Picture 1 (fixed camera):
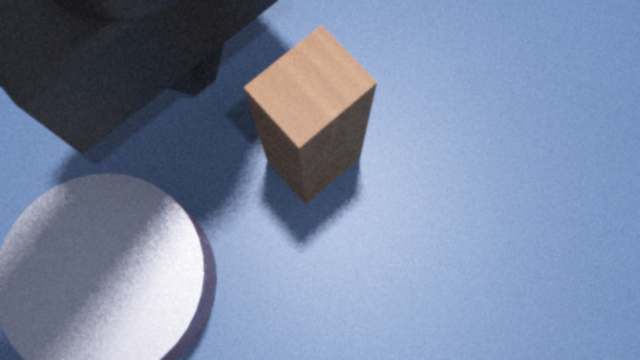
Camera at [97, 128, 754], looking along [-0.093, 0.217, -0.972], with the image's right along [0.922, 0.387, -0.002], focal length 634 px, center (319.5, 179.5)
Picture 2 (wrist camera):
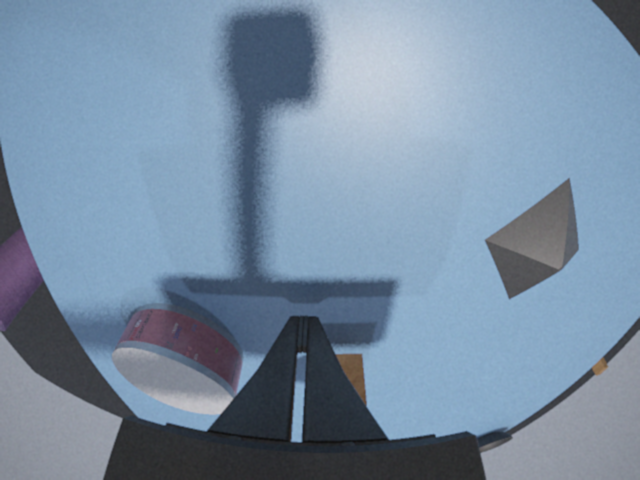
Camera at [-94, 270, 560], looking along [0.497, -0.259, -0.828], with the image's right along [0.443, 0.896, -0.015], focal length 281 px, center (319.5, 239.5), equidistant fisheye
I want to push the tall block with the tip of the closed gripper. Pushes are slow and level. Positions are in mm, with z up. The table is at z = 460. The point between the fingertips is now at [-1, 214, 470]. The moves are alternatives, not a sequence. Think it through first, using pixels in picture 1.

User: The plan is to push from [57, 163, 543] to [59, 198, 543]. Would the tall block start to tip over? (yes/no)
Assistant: Center of mass: [312, 128]
Path: [251, 191] to [297, 104]
The push is 83 mm up, and the edge of the base is 19 mm past the center of mass.
Tipping takes table friction over about 0.2, and most tables have more.
Answer: yes

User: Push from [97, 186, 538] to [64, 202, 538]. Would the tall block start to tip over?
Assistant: Center of mass: [312, 128]
Path: [384, 177] to [316, 104]
The push is 78 mm up, and the edge of the base is 14 mm past the center of mass.
Tipping takes table friction over about 0.2, and most tables have more.
Answer: Yes
